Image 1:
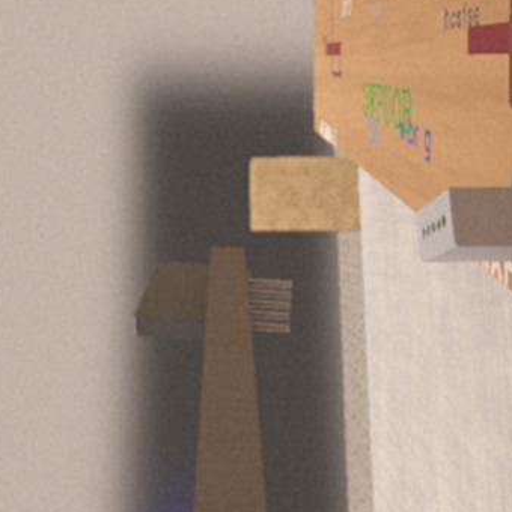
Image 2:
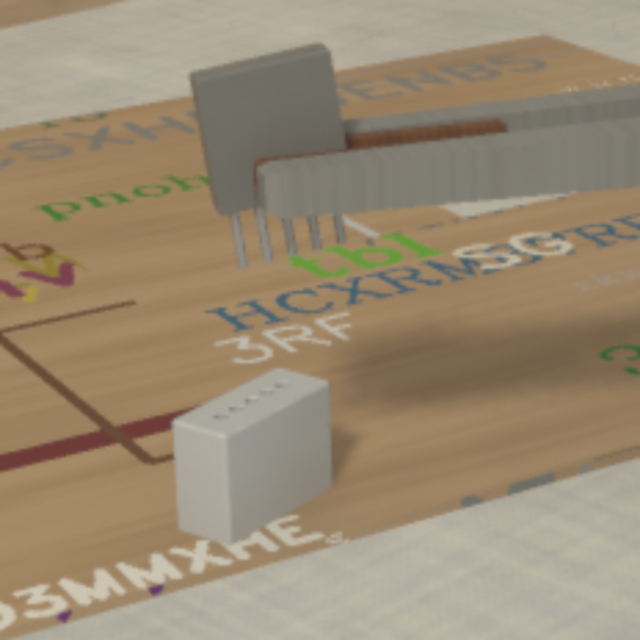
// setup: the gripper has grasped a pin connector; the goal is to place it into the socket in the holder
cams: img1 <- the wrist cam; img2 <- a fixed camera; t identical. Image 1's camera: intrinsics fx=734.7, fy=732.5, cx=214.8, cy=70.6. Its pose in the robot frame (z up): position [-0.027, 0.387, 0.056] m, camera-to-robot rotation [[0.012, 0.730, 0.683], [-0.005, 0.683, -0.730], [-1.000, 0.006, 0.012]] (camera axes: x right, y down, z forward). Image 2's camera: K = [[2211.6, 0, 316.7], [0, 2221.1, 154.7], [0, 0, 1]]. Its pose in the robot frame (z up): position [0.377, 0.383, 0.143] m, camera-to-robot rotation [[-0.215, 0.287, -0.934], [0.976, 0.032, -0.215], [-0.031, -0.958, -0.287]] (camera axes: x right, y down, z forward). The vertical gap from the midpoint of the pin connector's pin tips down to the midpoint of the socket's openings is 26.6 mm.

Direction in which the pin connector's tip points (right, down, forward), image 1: [0.99, 0.01, -0.15]
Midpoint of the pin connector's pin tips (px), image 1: (290, 305)
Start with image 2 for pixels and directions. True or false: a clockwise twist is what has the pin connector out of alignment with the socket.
True
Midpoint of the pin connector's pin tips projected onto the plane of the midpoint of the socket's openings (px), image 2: (299, 435)
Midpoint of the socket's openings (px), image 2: (252, 399)
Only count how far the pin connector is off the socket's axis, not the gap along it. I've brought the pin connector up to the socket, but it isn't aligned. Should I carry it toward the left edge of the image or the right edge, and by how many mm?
The left edge, 7 mm
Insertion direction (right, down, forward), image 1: [1.00, -0.01, -0.01]
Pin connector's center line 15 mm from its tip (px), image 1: (211, 300)
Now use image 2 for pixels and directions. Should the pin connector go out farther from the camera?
Yes
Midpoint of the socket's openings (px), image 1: (433, 227)
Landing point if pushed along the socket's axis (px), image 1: (432, 305)
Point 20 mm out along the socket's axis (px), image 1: (325, 227)
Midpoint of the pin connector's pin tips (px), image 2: (292, 254)
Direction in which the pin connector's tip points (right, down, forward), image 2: [0.16, 0.93, 0.33]
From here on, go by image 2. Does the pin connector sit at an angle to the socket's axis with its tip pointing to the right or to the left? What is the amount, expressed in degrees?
7° right
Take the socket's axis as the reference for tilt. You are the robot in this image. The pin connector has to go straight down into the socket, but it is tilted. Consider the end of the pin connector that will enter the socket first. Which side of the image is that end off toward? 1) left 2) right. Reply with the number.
2
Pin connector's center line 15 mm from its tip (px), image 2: (275, 151)
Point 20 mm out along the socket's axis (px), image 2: (246, 269)
